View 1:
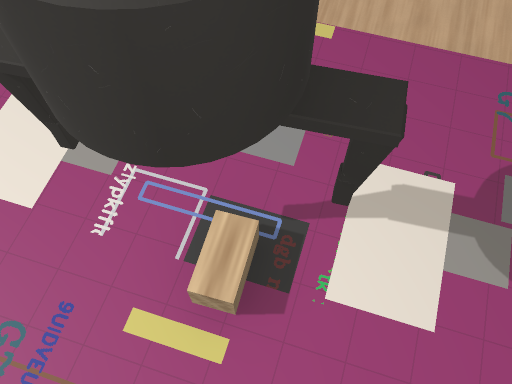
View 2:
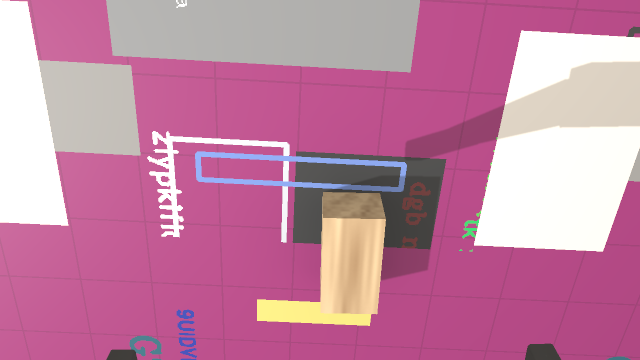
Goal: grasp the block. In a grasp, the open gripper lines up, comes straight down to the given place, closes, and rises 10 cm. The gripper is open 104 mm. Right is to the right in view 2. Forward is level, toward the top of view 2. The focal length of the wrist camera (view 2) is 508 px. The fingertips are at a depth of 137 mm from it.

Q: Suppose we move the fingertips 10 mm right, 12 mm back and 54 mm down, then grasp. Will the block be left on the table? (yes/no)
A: yes
